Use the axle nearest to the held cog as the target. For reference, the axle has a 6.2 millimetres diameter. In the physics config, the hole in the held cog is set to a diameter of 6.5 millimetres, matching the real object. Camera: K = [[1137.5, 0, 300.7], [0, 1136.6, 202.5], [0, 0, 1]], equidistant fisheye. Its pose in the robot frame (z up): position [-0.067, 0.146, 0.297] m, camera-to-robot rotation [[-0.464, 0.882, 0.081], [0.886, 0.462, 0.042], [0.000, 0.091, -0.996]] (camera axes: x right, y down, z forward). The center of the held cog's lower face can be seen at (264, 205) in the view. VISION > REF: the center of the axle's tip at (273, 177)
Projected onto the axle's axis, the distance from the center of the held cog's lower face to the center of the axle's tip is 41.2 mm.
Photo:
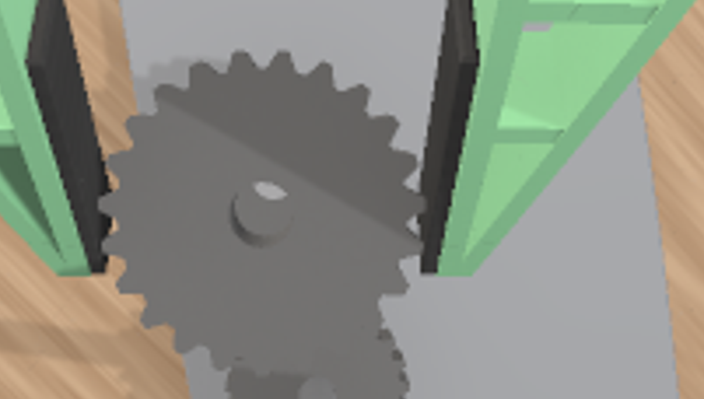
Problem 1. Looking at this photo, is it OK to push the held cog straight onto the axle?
Yes. It's lined up and straight, so guide it straight on.
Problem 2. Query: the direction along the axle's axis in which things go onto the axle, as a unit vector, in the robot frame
[0.00, 0.00, -1.00]
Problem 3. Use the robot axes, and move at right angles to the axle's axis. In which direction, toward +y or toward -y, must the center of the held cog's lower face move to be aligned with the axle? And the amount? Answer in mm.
0 mm
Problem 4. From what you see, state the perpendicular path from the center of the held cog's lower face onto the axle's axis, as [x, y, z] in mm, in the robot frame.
[-0.1, -0.1, 0.0]
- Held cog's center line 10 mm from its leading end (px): (261, 215)
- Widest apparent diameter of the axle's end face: 43 px
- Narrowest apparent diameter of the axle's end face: 42 px
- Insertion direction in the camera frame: [0.00, -0.09, 1.00]
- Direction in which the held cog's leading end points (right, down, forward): [0.00, -0.09, 1.00]
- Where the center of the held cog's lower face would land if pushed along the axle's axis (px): (273, 178)
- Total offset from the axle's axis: 0 mm
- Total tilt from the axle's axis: 0 degrees
